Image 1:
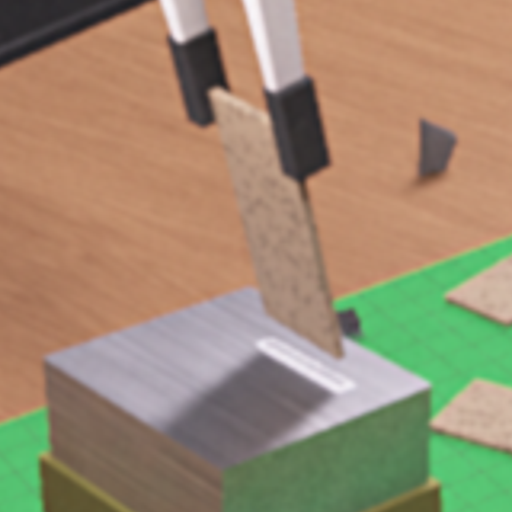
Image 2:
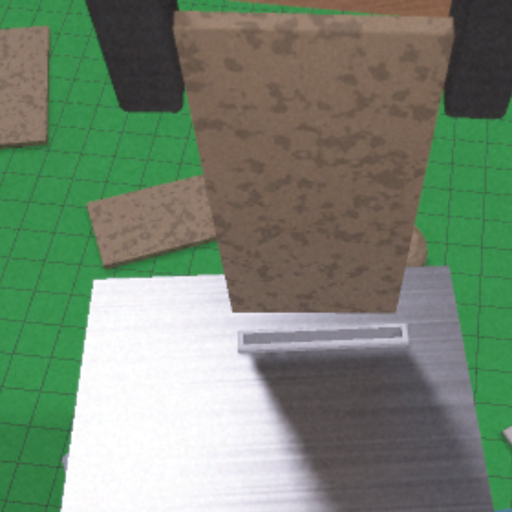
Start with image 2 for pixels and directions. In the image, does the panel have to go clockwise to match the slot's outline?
No.
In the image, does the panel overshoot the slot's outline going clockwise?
Yes.
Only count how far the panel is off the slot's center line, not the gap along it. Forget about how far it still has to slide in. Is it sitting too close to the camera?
No
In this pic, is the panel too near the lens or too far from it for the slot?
Too far
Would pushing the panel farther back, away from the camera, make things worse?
Yes
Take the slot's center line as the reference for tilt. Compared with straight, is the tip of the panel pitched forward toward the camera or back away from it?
The tip is pitched back away from the camera.
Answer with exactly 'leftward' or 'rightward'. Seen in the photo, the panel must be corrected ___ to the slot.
rightward
